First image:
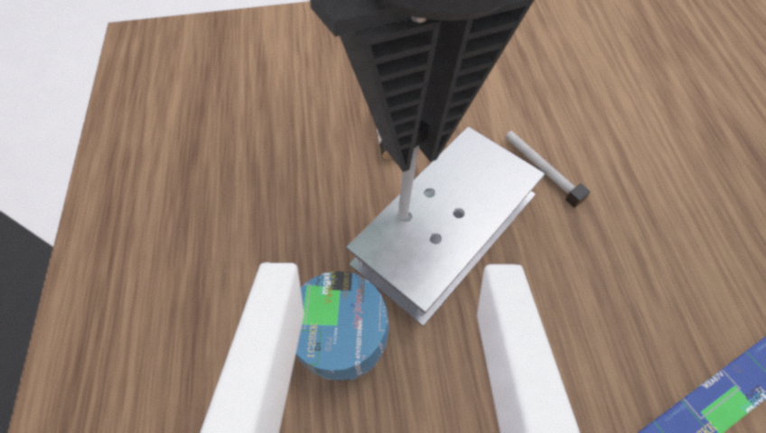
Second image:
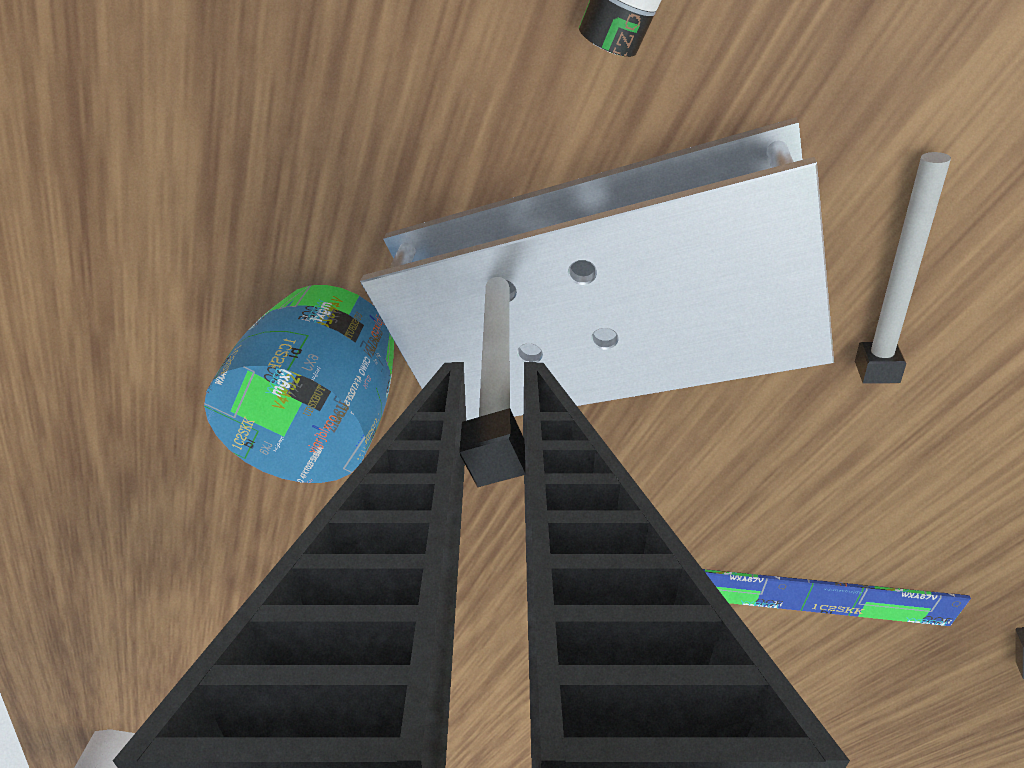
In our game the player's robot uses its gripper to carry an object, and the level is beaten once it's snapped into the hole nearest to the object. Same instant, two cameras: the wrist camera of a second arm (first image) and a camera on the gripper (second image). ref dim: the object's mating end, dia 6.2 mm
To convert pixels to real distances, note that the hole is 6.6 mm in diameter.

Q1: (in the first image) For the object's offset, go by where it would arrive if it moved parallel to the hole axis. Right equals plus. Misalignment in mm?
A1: -2 mm
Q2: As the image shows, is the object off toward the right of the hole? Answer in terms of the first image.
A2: No
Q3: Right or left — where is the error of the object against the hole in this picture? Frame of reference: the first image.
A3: Left
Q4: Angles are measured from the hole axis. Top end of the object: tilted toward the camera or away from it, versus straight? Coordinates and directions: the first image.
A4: Away
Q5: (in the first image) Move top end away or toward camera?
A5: toward
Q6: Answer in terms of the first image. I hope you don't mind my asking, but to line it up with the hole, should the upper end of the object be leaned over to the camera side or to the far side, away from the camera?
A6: Camera side
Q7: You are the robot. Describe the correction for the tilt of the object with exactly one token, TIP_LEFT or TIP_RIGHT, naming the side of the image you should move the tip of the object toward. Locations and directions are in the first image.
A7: TIP_RIGHT
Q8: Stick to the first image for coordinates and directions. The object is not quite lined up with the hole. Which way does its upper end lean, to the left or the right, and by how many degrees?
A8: To the right, 4.1°
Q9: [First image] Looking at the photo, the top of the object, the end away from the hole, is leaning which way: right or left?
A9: right
